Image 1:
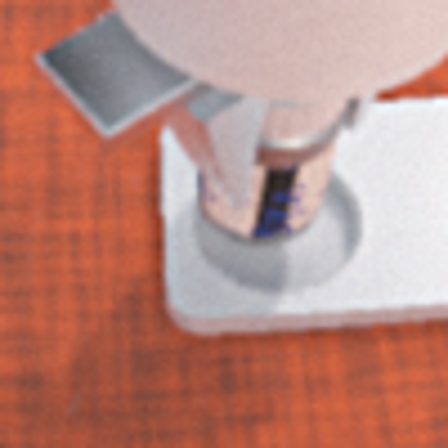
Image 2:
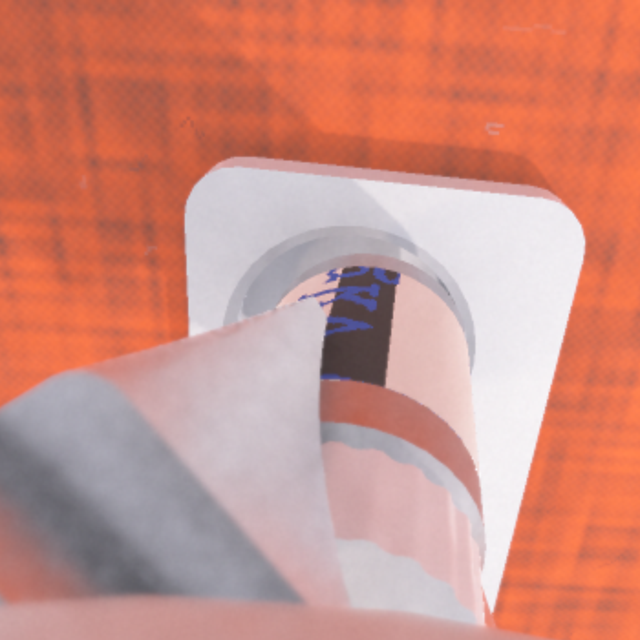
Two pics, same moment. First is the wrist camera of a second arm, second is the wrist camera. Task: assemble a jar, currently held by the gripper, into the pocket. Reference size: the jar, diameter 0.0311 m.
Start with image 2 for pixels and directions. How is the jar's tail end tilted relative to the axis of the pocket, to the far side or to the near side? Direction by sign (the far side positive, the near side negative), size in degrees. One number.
2

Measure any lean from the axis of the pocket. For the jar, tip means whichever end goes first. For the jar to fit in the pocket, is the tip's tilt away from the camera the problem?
No

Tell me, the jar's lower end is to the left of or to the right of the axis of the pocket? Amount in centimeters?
0.30 cm right

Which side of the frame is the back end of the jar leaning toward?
Left

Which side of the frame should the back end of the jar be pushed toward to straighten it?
Right

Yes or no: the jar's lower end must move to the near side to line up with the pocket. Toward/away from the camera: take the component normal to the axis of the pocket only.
No

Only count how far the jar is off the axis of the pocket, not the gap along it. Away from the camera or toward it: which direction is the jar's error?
Toward the camera.
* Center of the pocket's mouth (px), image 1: (278, 219)
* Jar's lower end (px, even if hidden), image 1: (258, 195)
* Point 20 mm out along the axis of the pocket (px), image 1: (283, 176)
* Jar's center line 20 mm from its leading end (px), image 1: (266, 154)
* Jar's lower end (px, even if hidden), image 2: (367, 344)
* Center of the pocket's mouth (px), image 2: (349, 352)
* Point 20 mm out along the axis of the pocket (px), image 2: (344, 409)
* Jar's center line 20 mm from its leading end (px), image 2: (356, 410)
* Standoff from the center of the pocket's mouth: 0.75 cm
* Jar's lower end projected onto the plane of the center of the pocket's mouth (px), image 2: (368, 326)
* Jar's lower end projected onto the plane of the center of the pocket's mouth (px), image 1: (257, 211)

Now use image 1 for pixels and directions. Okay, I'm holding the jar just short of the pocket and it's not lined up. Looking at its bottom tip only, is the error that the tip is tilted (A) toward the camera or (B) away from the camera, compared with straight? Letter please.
B
